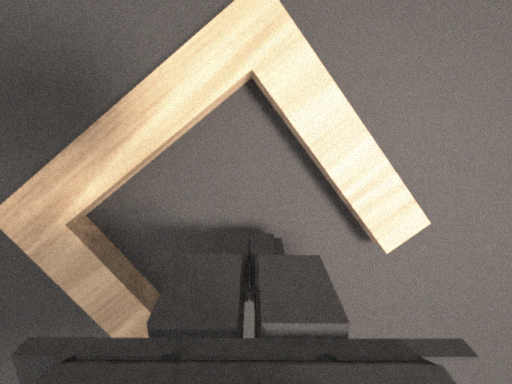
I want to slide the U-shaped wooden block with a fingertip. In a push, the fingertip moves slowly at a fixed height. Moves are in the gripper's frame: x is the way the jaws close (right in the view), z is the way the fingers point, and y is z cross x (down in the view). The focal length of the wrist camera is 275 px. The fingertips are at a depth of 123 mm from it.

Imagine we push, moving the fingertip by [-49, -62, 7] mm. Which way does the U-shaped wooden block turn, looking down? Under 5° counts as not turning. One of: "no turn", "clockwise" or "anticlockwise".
no turn
